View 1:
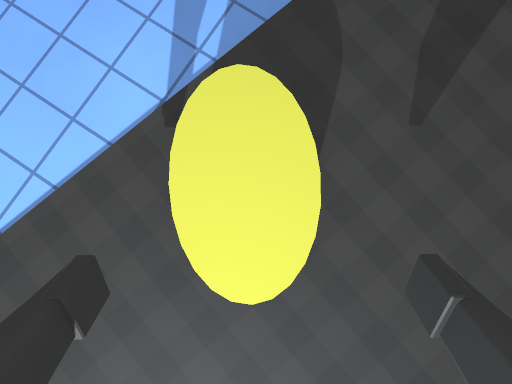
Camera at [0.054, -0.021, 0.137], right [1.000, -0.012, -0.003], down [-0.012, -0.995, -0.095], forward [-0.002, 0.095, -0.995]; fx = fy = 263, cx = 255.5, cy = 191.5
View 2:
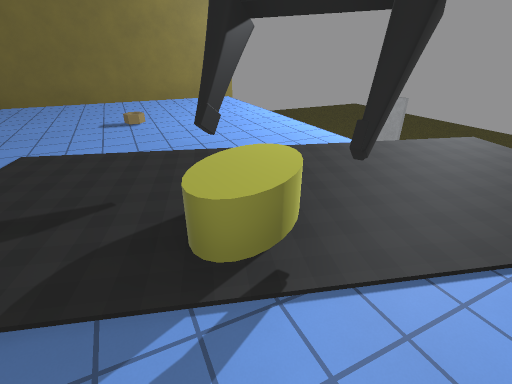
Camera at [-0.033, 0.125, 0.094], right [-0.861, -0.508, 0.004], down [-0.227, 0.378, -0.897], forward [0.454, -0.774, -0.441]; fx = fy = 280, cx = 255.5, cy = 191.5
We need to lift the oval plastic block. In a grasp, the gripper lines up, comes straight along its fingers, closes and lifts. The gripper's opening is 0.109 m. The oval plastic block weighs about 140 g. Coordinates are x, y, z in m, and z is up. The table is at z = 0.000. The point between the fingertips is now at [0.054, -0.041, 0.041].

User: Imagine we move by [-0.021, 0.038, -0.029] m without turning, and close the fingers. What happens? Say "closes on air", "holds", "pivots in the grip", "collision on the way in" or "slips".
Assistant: holds
